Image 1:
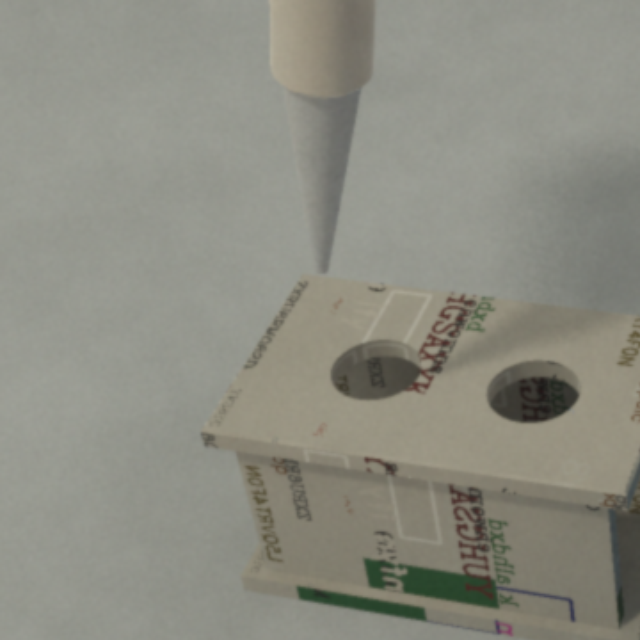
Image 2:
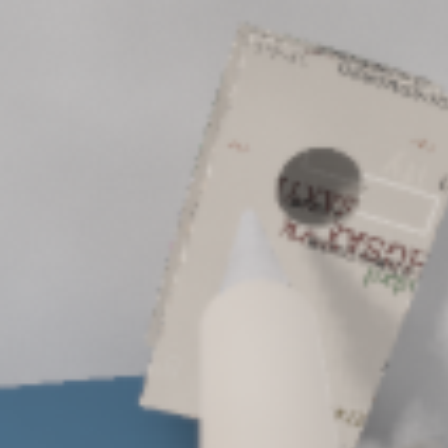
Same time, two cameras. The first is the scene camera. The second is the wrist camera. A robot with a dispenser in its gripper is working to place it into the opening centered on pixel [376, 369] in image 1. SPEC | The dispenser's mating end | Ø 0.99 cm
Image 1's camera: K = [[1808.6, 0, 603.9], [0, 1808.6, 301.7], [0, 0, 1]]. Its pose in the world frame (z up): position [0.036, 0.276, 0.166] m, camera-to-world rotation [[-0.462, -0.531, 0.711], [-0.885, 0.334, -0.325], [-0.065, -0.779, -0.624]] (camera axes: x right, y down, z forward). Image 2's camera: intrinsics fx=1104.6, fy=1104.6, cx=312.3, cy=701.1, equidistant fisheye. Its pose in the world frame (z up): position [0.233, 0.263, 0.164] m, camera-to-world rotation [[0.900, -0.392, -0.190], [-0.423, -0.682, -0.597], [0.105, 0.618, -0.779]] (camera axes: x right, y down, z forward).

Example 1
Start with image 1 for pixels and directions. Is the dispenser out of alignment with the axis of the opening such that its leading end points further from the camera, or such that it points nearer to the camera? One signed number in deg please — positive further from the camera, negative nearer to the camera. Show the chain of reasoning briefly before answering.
If it were straight, the dispenser would be seen about 54° from end-on
It's seen about 51° from end-on
Its tail end leans 54 - 51 = 3° nearer to the camera, so its leading end points further from the camera
So: 3

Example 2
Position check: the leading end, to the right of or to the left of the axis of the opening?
Left

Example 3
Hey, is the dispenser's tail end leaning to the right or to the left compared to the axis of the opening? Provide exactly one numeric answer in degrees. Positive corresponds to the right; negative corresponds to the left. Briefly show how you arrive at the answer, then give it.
Leading end at [320, 269]
30 mm back along its center line: [322, 77]
If it were straight, that would be at [280, 74]
The difference has a component of 40.3 px to the right
At about 8.33 px/mm, that's 40.3 / 8.33 = 4.8 mm
Its tail end leans asin(4.8 / 30) = 9° that way, so its leading end points to the left
So: 9

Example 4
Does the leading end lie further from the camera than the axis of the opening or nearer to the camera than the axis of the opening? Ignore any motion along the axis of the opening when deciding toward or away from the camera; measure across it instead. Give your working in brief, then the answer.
Image 1: leading end at [320, 269], opening at [376, 369]
Image 2: leading end at [249, 216], opening at [320, 189]
Let g be the gap along the axis, d the offset away from image 1's camera, and s the offset to the right in image 1
s ≈ -4.8 mm
In image 1 it looks 14.3 mm out along the axis: 0.77 g + 0.64 d + 0.01 s = 14.3
In image 2 it looks -9.6 mm across the axis (right is positive): 0.95 d - 0.3 s = -9.6
Solving: g = 28.3 mm, d = -11.6 mm
So: Nearer
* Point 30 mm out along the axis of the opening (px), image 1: [345, 203]
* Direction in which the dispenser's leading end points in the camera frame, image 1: [-0.11, 0.77, 0.63]
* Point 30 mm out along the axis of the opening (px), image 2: [346, 236]
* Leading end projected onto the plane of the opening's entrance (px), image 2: [239, 175]
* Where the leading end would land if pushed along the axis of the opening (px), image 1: [353, 427]

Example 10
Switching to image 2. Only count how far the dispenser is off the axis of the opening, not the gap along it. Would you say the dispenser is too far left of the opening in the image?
Yes

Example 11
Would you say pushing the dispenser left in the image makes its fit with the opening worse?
Yes
